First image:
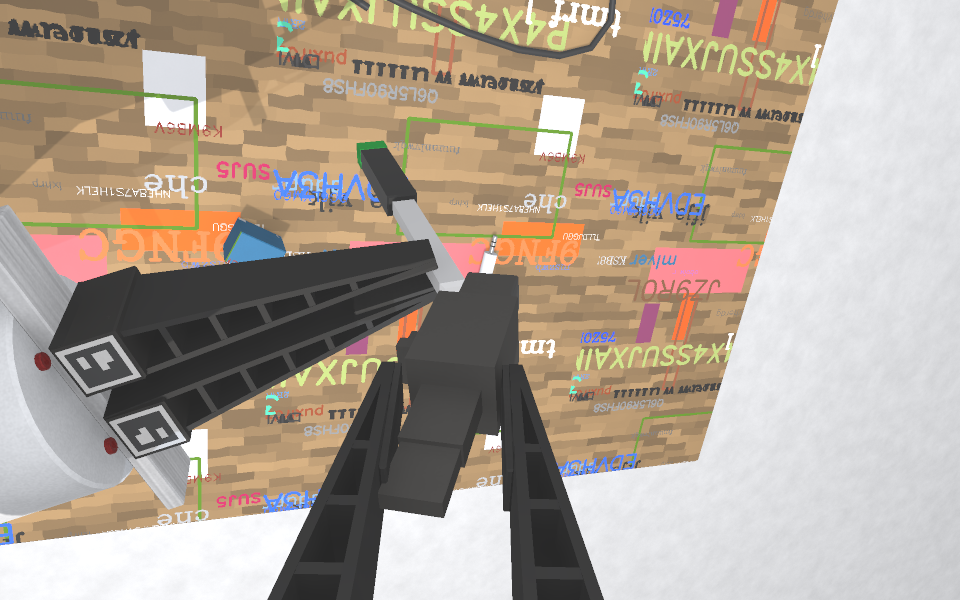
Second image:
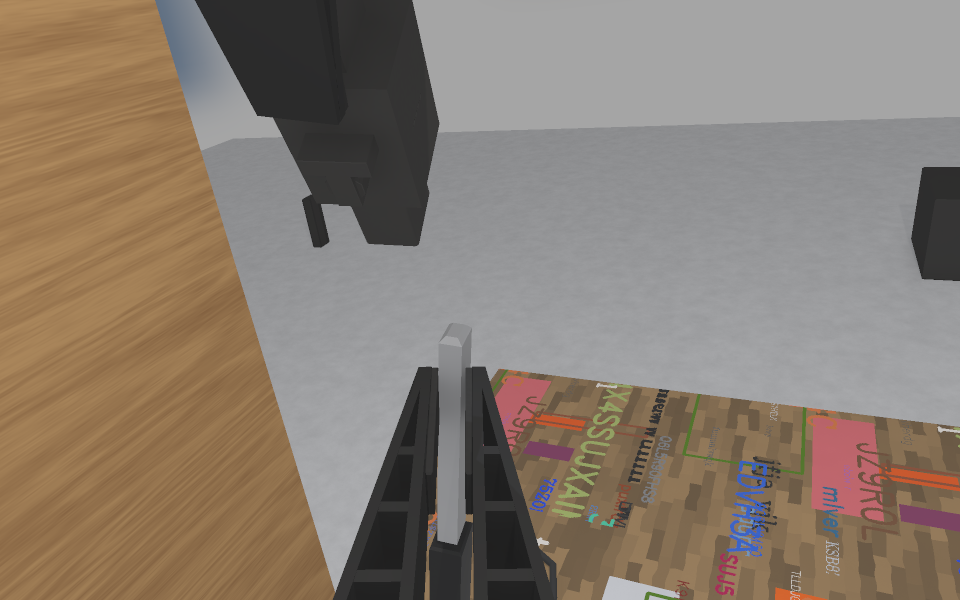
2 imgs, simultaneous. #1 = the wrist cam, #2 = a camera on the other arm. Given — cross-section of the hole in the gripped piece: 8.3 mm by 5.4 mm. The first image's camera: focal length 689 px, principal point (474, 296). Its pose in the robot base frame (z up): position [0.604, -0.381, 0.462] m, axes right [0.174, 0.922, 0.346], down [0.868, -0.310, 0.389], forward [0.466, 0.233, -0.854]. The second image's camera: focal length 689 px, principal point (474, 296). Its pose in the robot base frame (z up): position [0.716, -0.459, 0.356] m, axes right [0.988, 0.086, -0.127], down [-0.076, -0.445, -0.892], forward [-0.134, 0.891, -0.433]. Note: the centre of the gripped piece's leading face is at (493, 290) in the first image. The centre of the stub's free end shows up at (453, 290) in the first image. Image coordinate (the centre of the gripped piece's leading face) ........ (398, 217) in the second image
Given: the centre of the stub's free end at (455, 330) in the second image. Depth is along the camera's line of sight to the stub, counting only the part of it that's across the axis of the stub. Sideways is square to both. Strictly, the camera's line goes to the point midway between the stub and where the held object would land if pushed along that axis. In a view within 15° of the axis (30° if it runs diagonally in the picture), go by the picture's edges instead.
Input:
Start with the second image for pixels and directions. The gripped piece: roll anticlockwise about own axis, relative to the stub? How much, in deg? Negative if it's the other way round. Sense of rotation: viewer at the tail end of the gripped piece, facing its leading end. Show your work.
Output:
Across its leading end, its midline runs from (373, 216) to (424, 218)
Matched to the stub, that would run from (373, 214) to (424, 220)
So it's rolled about 5° anticlockwise
Answer: 5
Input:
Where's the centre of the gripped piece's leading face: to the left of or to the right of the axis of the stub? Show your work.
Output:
Leading end at (398, 217), stub at (455, 330)
Gap along the axis ≈ 21.0 mm
Pushed straight on, it lands at (401, 312)
Its miss has a component of 54.2 px to the left
Scale that way ≈ 4.95 px/mm
Offset = 54.2 / 4.95 = 10.9 mm
Answer: Left
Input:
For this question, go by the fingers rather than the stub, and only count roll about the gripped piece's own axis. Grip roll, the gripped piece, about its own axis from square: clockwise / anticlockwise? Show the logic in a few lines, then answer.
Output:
Across its leading end, its midline runs from (373, 216) to (424, 218)
Square in the fingers, that would run from (373, 214) to (424, 220)
So it's rolled about 4° anticlockwise
Answer: Anticlockwise
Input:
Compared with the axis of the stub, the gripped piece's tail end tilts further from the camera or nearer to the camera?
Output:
Nearer
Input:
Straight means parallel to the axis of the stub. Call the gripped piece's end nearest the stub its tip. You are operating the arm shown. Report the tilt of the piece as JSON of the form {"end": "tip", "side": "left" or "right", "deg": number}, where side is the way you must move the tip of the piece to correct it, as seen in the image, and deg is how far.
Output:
{"end": "tip", "side": "left", "deg": 10}
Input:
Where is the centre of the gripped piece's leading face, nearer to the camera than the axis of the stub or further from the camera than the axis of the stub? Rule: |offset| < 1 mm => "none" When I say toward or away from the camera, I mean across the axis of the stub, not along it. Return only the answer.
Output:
Further
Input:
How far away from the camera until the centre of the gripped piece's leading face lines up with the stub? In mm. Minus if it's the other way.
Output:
-7.2
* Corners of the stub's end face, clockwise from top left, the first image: (444, 288), (462, 285), (462, 292), (444, 295)
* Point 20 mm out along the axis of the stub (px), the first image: (477, 330)
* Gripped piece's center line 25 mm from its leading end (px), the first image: (471, 348)
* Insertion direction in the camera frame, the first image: [-0.34, -0.53, 0.78]
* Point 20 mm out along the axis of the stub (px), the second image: (457, 237)
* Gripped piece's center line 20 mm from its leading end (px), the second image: (374, 146)
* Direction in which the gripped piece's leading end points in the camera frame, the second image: [0.11, 0.49, 0.86]
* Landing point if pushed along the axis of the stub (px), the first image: (466, 250)
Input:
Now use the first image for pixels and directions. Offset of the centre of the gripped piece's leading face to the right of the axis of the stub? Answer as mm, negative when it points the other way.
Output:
9.1
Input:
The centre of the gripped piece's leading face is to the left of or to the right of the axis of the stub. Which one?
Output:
Right
